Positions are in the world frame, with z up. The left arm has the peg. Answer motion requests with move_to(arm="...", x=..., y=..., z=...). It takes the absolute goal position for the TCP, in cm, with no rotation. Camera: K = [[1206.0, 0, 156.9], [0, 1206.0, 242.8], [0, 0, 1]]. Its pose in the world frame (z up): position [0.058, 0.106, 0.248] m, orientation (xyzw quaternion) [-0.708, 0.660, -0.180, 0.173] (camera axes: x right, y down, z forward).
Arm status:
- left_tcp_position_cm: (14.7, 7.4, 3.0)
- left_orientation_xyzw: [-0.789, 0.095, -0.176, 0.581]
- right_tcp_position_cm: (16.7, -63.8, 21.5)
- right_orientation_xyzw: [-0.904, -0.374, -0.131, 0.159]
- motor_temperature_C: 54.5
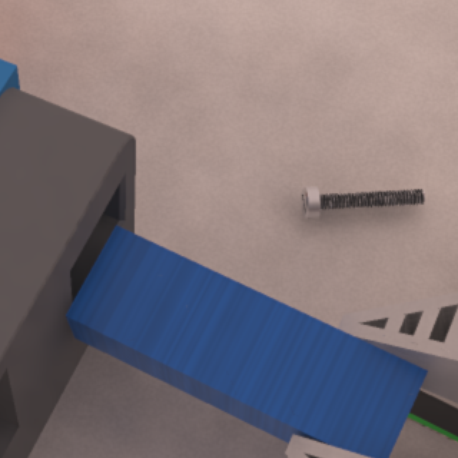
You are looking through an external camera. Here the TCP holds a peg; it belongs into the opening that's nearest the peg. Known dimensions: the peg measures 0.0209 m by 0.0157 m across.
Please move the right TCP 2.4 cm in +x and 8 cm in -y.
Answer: move_to(arm="right", x=19.1, y=-71.8, z=21.5)
